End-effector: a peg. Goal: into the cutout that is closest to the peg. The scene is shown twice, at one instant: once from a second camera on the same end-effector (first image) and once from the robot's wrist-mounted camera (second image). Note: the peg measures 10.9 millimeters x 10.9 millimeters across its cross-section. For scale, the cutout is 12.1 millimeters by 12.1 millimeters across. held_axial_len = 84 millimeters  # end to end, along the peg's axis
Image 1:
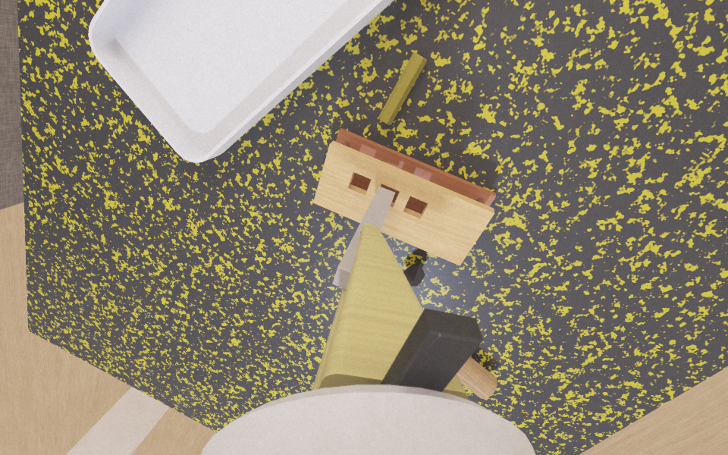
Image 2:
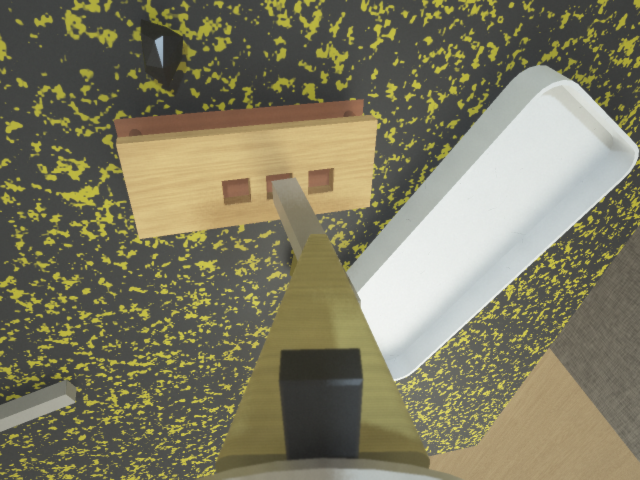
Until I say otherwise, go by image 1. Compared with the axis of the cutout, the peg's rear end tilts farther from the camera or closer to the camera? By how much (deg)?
0°
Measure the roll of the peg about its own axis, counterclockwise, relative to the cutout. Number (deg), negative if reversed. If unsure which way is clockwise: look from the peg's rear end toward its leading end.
2
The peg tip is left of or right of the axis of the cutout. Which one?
Left
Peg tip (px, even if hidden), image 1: (384, 196)
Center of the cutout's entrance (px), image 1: (387, 195)
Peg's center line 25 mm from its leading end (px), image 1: (376, 214)
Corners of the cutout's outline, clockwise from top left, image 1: (381, 184), (399, 191), (392, 207), (375, 199)
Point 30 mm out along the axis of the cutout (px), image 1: (377, 218)
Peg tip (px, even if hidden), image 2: (284, 189)
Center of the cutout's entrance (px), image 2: (279, 186)
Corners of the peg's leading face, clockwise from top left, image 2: (272, 181), (294, 178), (295, 197), (274, 200)
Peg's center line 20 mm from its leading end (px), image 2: (294, 212)
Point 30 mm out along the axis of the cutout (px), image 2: (295, 221)
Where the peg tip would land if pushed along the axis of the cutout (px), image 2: (282, 186)
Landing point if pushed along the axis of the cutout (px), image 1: (385, 194)
